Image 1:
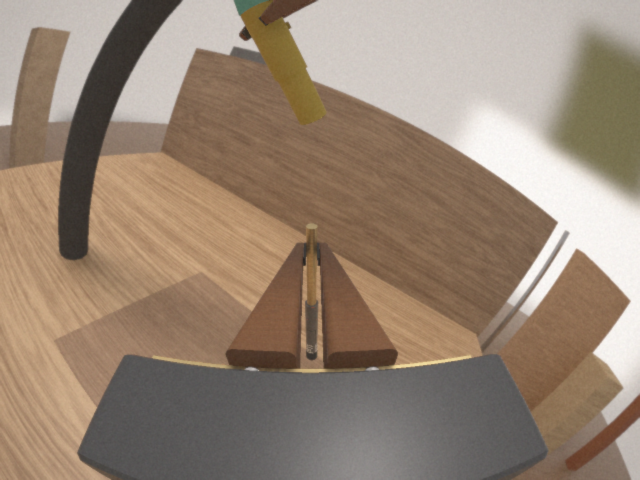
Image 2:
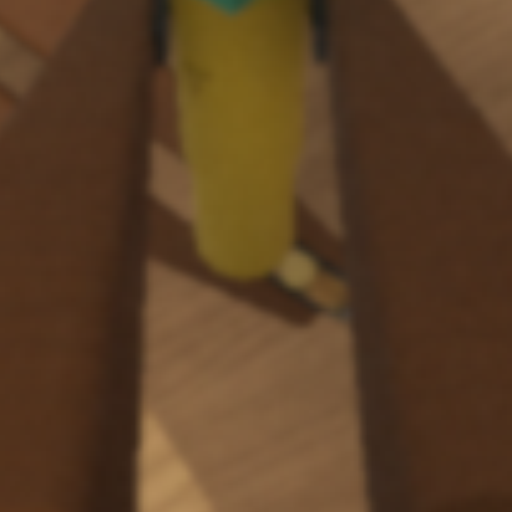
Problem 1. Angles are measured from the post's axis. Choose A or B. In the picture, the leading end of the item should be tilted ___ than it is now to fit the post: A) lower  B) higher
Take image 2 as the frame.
B
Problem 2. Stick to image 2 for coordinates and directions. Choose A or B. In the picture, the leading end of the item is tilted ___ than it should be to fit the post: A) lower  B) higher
A
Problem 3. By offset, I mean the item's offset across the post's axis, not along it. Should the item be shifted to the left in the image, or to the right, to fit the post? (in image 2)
It should be shifted to the left.
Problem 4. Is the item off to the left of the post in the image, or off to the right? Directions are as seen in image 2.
It's off to the right.
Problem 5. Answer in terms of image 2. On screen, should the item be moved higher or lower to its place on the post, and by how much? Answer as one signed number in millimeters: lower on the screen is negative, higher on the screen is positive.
+1.3 mm
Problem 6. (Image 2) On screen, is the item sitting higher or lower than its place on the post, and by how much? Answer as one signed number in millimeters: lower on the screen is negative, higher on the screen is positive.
-1.3 mm
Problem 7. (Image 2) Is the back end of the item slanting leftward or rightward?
It slants rightward.
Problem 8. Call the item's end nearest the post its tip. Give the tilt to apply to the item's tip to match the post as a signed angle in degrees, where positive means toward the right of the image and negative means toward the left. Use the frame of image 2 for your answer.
+9°
